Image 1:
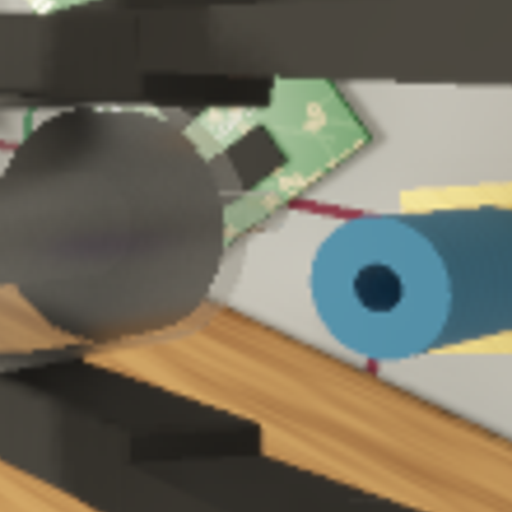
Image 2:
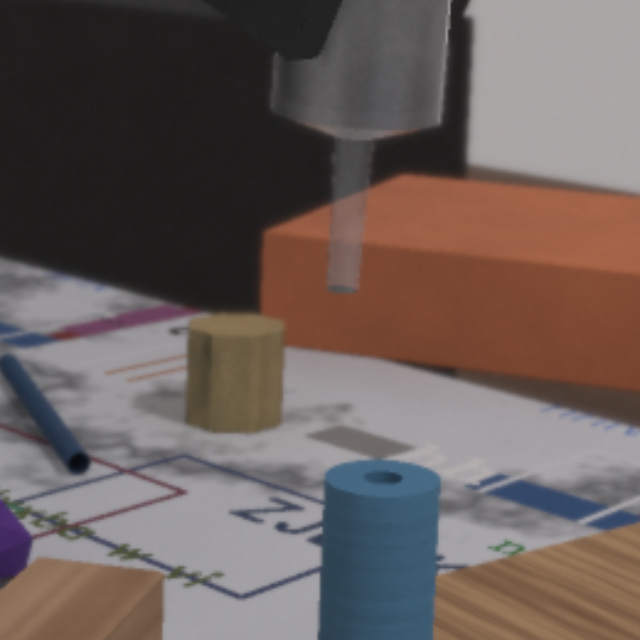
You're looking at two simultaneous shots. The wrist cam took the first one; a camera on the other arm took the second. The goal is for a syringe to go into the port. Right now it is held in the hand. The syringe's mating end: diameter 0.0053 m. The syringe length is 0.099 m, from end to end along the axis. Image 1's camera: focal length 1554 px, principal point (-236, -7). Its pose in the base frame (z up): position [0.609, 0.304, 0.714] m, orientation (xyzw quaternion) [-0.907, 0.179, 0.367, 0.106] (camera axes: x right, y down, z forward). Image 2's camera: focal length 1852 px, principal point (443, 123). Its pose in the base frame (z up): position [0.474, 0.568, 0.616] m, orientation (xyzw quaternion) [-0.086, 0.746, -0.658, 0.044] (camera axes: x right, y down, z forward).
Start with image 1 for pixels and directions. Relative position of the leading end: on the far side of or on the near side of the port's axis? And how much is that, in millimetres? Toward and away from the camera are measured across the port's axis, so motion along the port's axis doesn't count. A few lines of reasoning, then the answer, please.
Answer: Image 1: leading end at (270, 210), port at (378, 288)
Image 2: leading end at (342, 289), port at (382, 477)
Let g be the gap along the axis, d the offset away from image 1's camera, and s the offset downward in image 1
s ≈ -9.9 mm
In image 1 it looks 8.4 mm out along the axis: 0.41 g + 0.91 d + 0.06 s = 8.4
In image 2 it looks 25.4 mm out along the axis: 0.95 g - 0.12 d + 0.29 s = 25.4
Solving: g = 29.3 mm, d = -3.3 mm
Answer: Near side, 3.3 mm

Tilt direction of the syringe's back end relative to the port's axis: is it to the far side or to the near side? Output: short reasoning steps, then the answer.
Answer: If it were straight, the syringe would be seen about 27° from end-on
It's seen about 30° from end-on
Its back end leans 30 - 27 = 3° to the far side, so its leading end points to the near side
Answer: Far side

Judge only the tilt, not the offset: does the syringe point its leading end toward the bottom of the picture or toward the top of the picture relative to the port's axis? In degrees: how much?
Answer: 0°
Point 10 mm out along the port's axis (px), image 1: (341, 294)
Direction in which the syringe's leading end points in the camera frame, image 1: [0.74, 0.06, 0.68]
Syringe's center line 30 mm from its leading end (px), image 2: (359, 75)
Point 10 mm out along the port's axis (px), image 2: (385, 410)
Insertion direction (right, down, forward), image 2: [-0.05, 0.99, 0.13]
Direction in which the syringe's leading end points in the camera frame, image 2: [-0.09, 0.98, 0.15]
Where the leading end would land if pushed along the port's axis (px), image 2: (333, 493)
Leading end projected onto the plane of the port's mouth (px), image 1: (387, 200)

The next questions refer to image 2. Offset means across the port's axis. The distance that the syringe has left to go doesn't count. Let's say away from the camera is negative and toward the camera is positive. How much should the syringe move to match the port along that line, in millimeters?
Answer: -7.9 mm

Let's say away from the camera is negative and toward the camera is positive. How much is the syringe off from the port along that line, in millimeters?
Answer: +7.9 mm
